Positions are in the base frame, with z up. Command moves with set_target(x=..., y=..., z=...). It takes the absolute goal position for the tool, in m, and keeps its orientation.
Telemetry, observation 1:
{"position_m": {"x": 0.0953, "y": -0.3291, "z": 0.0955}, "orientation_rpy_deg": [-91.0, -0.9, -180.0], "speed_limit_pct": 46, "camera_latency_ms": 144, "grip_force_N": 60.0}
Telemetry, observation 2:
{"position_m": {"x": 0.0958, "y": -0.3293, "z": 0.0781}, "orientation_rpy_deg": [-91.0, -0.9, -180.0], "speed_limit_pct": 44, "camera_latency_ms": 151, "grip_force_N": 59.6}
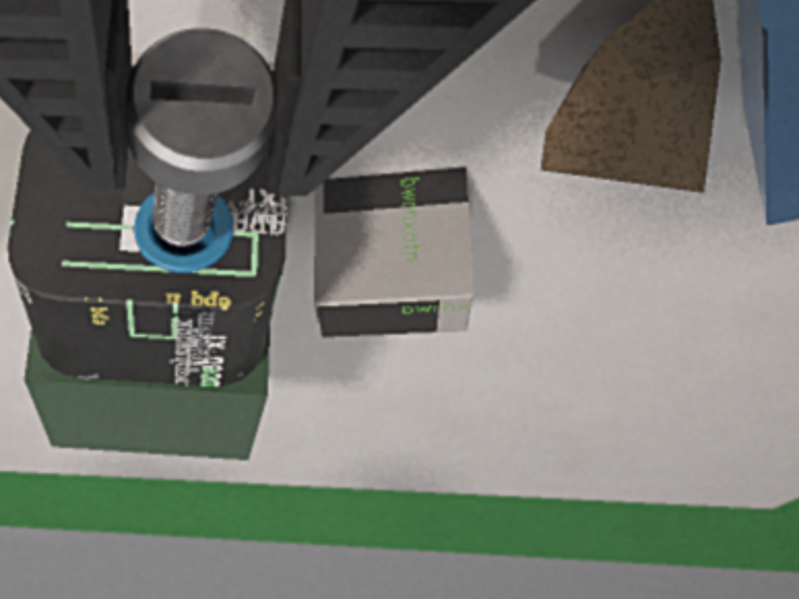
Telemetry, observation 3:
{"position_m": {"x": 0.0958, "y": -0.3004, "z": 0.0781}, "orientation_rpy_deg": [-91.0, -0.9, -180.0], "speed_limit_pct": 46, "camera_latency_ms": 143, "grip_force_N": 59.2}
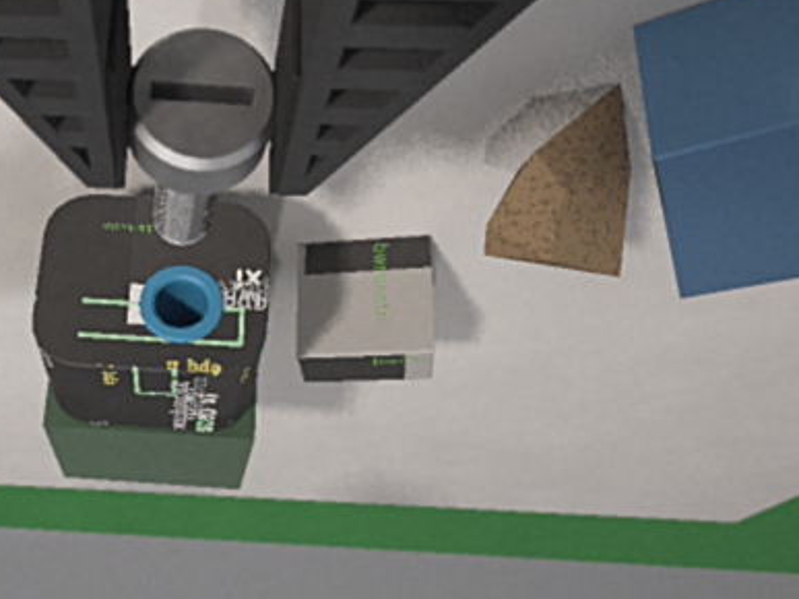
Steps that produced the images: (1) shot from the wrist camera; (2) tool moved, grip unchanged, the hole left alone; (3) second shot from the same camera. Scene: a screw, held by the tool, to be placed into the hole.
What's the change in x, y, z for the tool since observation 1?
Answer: {"x": 0.0005, "y": 0.0287, "z": -0.0174}
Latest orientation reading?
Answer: [-91.0, -0.9, -180.0]
